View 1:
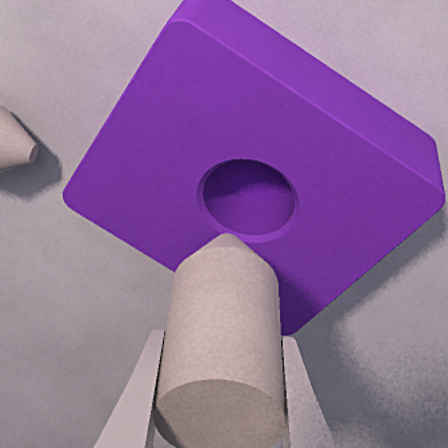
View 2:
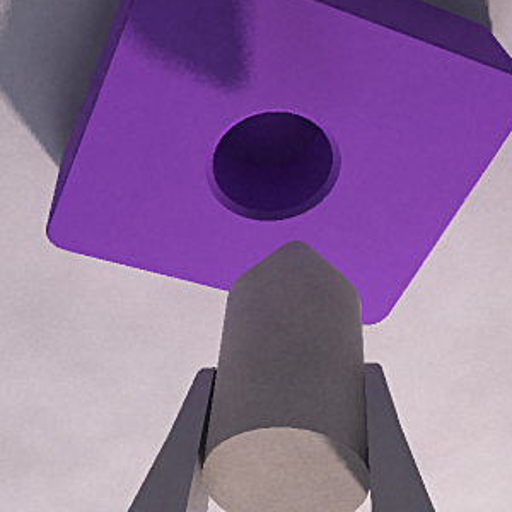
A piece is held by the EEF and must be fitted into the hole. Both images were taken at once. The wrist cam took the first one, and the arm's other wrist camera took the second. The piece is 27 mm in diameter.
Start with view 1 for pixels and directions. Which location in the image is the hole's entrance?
(247, 202)
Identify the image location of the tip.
(227, 243)
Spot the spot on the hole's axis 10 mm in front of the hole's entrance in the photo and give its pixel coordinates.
(241, 222)
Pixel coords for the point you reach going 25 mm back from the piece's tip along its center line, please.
(224, 313)
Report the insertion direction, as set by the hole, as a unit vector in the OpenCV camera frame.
[0.21, -0.51, 0.84]
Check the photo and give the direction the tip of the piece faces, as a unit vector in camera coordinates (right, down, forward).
[0.06, -0.52, 0.85]
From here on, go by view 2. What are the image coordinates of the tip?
(296, 253)
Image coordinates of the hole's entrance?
(273, 167)
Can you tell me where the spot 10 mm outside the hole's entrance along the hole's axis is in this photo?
(278, 192)
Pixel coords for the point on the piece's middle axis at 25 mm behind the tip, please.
(292, 343)
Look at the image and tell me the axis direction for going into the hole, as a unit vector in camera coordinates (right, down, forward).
[-0.10, -0.50, 0.86]
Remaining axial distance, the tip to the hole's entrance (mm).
25.8 mm
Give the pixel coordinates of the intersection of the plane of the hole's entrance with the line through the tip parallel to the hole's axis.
(282, 183)
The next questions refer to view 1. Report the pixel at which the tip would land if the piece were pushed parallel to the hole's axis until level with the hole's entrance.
(242, 188)
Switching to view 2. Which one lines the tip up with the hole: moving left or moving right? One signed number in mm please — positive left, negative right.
1.5
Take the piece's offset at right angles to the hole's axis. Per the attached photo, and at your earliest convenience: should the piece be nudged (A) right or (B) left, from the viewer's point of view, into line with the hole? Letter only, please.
B
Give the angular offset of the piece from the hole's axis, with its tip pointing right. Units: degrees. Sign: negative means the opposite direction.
9
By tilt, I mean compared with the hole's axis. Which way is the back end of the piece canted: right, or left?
It's canted left.
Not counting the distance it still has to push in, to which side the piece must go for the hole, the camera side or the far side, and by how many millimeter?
To the camera side, 5.2 mm.
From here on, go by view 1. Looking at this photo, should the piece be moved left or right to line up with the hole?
It should be moved right.
